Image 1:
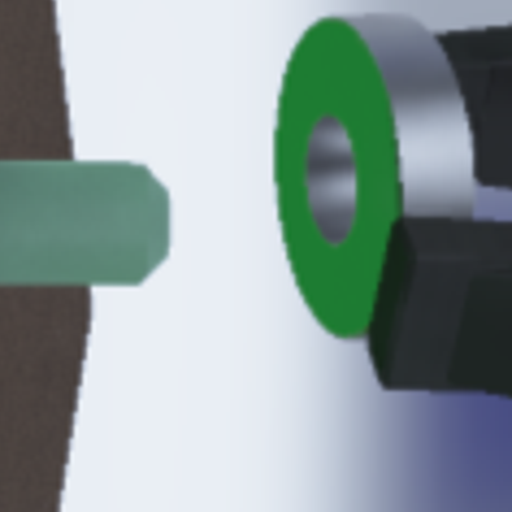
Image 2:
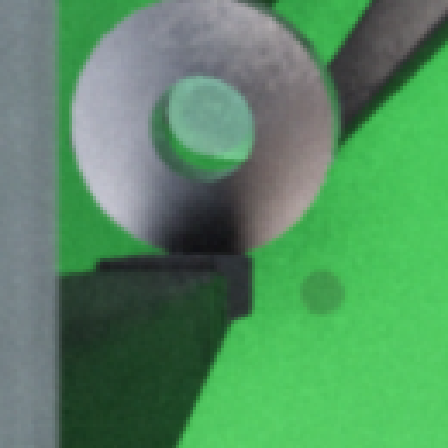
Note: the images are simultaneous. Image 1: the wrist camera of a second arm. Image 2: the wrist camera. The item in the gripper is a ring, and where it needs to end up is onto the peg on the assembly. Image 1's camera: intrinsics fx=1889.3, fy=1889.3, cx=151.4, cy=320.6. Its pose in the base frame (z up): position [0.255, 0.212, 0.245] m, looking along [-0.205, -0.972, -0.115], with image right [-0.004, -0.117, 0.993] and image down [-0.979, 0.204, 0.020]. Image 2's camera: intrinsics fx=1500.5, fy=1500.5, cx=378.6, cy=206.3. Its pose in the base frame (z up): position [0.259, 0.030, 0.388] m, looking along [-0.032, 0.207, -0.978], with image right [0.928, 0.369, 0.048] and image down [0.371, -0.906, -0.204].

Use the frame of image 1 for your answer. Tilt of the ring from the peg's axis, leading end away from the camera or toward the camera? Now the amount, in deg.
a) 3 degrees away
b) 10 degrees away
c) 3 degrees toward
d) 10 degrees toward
d
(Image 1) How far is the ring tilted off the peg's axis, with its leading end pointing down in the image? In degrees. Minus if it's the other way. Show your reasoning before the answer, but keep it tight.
Leading end at [330, 180]
10 mm back along its center line: [446, 171]
If it were straight, that would be at [454, 181]
The difference has a component of 10.2 px up in the image
At about 12.57 px/mm, that's 10.2 / 12.57 = 0.8 mm
Its tail end leans asin(0.8 / 10) = 5° that way, so its leading end points down in the image
Final answer: +5
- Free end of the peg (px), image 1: [166, 223]
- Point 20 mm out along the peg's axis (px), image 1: [417, 225]
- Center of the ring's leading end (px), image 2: [213, 120]
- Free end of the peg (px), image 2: [207, 110]
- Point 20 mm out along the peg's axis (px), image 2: [169, 97]
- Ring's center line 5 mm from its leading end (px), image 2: [203, 127]
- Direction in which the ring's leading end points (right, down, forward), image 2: [0.08, -0.20, 0.98]
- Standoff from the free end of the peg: 13.0 mm
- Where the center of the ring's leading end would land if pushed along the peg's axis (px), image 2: [234, 126]
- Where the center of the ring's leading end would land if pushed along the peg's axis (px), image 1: [166, 178]
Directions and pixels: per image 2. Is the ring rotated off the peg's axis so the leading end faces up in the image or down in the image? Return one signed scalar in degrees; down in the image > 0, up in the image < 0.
-11
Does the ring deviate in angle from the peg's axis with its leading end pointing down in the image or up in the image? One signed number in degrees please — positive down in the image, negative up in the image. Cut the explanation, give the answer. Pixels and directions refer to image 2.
-11
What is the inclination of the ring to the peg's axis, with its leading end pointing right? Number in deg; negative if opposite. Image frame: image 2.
+1
